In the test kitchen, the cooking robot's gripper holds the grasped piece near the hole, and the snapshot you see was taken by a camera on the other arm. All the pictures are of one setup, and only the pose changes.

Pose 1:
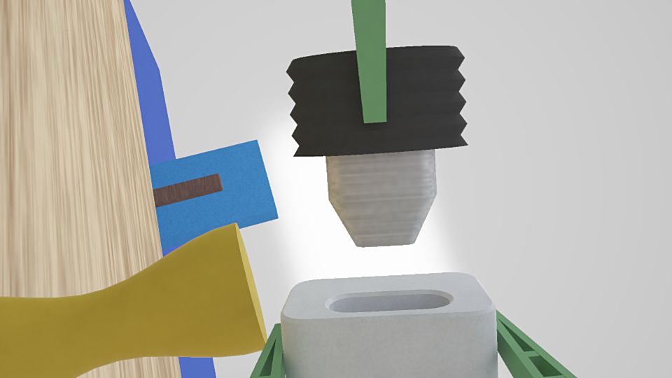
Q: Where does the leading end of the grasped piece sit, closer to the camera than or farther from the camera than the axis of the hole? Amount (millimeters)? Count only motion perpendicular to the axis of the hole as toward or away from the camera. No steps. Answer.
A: 0.0 mm

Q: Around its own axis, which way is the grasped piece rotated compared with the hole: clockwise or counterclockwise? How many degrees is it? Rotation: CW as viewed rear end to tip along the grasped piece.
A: 0°

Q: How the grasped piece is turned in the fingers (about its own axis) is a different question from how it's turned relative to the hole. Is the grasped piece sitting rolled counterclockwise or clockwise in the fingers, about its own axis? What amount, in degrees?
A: 0°

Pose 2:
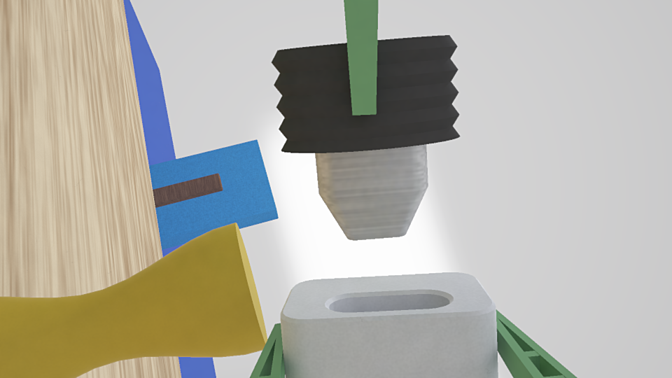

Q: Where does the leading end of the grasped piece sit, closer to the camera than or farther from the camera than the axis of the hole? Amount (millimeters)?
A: closer, 0.4 mm

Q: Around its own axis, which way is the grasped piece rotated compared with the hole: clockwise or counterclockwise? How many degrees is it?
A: counterclockwise, 3°

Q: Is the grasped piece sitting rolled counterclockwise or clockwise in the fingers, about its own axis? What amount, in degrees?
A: counterclockwise, 3°
